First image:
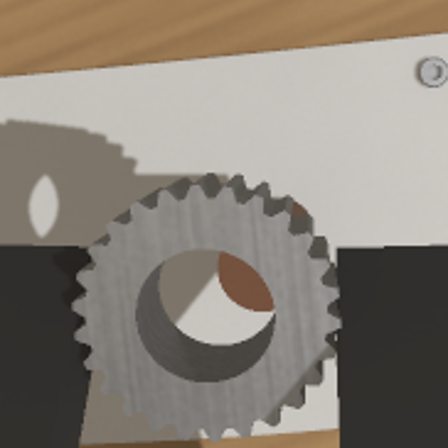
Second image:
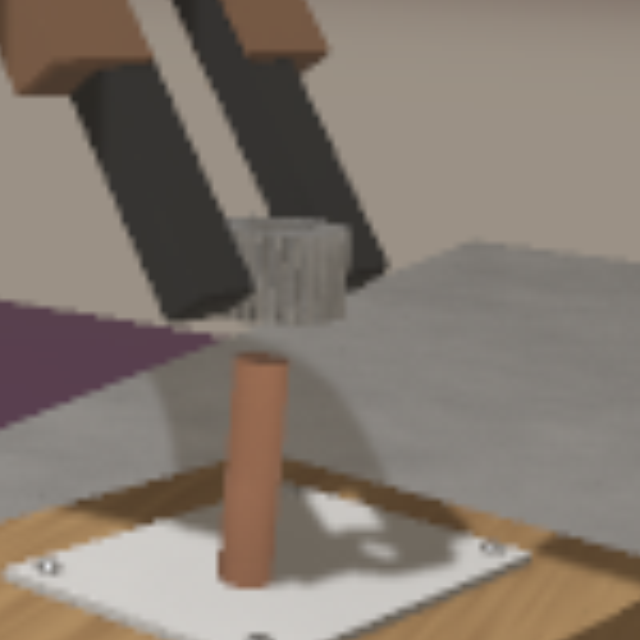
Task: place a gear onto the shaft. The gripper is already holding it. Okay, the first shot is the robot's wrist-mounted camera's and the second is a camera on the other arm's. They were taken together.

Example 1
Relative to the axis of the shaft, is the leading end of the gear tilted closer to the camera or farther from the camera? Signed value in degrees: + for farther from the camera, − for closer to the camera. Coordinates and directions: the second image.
0.2

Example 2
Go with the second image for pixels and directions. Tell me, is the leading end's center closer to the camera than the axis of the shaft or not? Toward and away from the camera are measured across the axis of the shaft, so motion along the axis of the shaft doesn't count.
No

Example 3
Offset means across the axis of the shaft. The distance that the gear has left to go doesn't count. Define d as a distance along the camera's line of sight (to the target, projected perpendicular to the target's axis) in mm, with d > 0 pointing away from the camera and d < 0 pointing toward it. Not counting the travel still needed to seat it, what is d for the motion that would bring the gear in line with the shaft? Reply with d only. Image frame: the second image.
-3

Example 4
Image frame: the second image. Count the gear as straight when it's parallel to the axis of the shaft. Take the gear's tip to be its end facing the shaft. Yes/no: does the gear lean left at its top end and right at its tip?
yes

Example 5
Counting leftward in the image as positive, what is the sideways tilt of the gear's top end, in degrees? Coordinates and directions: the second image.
1.6°
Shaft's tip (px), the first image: (261, 269)
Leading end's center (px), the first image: (219, 287)
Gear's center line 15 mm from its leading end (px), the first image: (205, 316)
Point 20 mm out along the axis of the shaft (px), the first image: (246, 299)
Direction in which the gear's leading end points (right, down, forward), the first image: [0.03, 0.12, 0.99]
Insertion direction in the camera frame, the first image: [0.05, 0.14, 0.99]
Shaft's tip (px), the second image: (262, 358)
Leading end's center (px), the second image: (276, 312)
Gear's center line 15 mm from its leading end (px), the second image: (280, 227)
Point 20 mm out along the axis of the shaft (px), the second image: (271, 244)
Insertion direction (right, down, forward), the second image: [-0.07, 0.99, 0.13]
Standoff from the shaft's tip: 8 mm
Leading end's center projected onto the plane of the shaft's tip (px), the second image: (272, 355)
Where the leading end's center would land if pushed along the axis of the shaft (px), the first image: (226, 276)
